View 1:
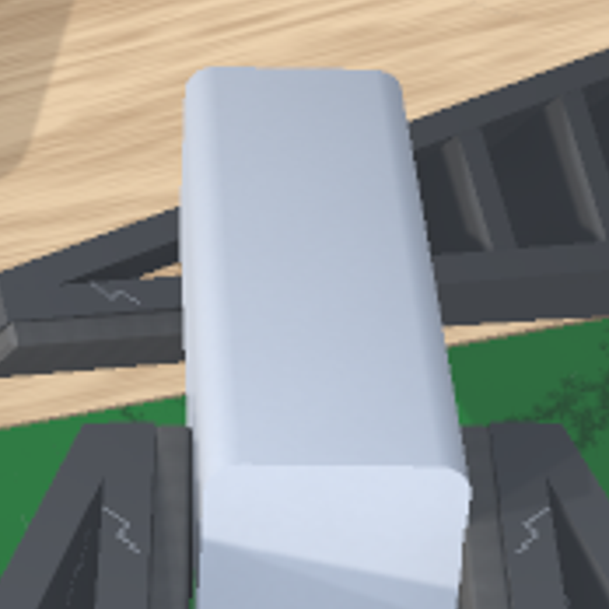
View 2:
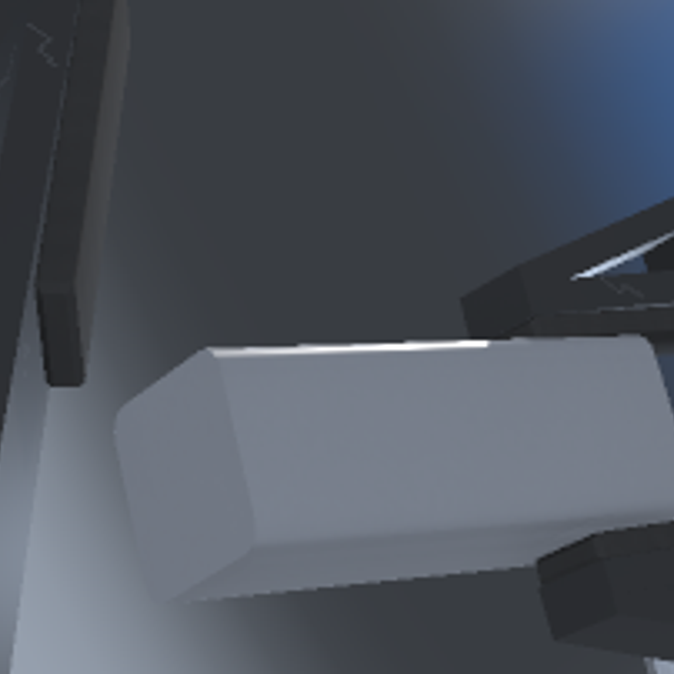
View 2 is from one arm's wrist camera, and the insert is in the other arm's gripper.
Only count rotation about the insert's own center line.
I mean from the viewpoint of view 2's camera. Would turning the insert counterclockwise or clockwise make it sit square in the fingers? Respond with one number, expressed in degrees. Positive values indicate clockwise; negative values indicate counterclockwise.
+3

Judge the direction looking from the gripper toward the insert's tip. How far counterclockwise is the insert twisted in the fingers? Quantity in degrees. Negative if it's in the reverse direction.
-3

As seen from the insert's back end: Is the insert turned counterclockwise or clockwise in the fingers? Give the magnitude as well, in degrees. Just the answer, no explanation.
Clockwise, 3°

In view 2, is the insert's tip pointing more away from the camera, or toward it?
Toward

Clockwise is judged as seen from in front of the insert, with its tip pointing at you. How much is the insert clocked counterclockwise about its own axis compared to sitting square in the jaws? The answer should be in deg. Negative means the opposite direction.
+3
